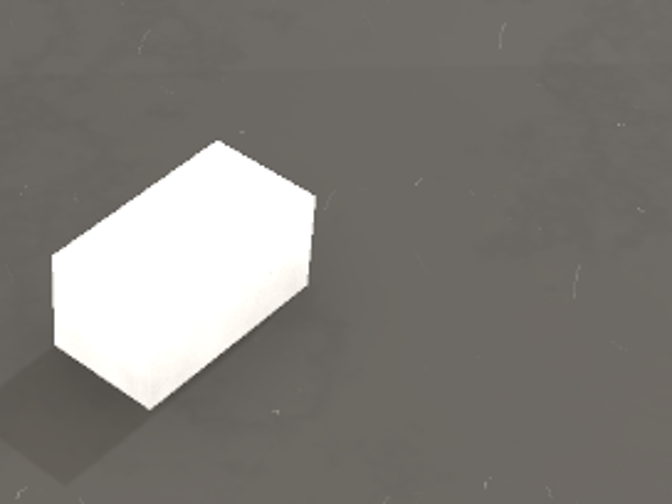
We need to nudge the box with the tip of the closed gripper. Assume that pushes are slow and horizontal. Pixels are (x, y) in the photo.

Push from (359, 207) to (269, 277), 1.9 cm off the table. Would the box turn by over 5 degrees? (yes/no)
yes
